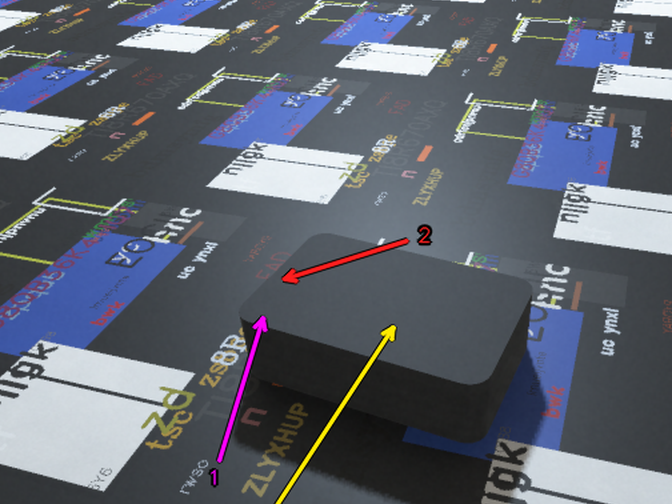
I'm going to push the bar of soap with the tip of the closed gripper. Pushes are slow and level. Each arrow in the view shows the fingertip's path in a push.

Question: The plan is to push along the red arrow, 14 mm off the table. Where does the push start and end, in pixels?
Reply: From [406, 240] to [284, 279]

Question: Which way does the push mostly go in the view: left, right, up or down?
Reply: left

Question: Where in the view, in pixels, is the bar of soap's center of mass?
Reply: [389, 327]

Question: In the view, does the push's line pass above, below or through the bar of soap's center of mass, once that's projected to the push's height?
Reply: Above it

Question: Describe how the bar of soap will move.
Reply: It slides, and turns counterclockwise by about 25° (seen from above).
